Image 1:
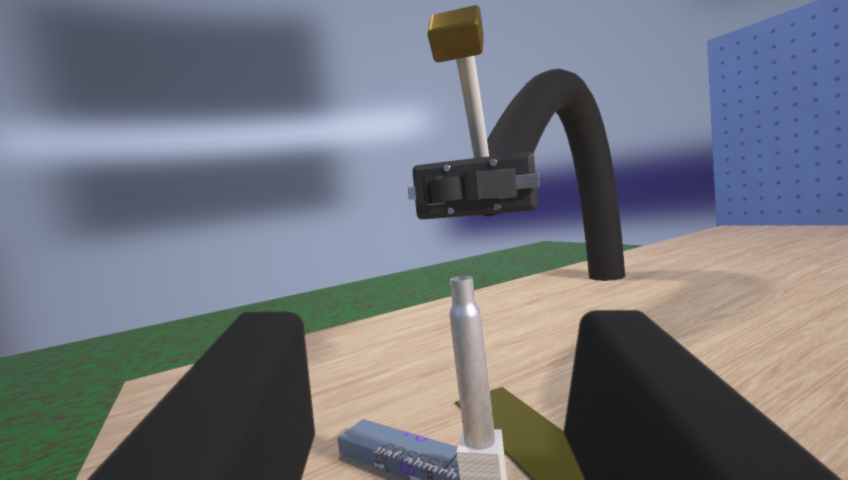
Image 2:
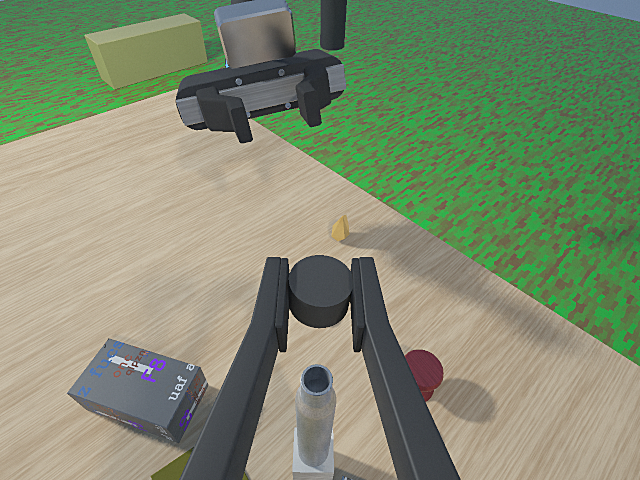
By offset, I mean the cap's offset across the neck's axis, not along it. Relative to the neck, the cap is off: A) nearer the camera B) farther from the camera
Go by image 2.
B
